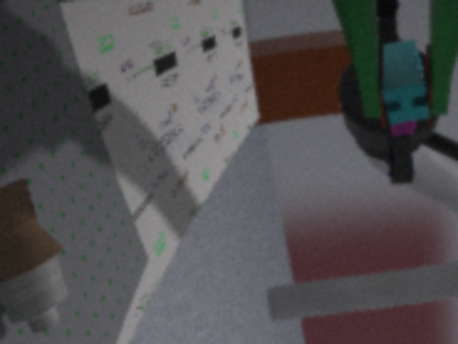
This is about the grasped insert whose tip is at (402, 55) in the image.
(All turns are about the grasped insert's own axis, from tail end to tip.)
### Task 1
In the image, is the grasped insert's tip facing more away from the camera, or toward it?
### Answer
away
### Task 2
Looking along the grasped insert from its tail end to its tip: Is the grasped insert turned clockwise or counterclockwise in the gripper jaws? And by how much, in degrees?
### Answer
counterclockwise, 10 degrees
